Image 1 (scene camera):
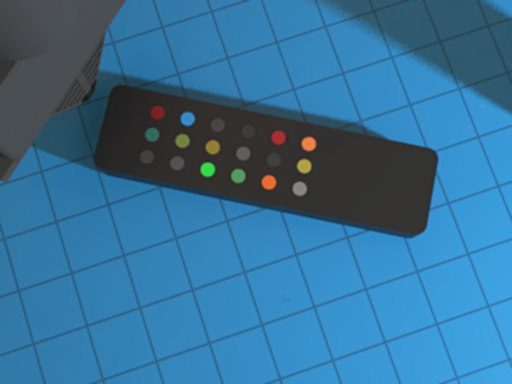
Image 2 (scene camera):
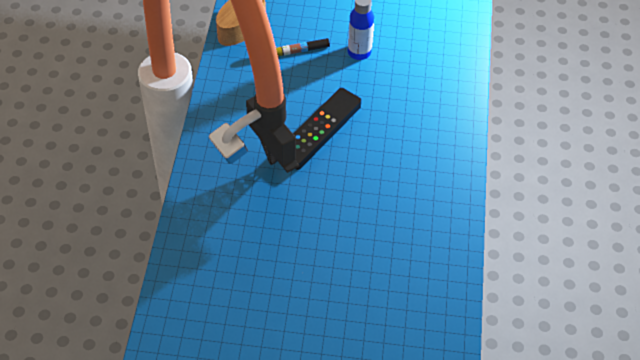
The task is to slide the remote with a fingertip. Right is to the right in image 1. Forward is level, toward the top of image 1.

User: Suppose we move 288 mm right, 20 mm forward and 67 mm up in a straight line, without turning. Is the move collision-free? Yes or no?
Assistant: No
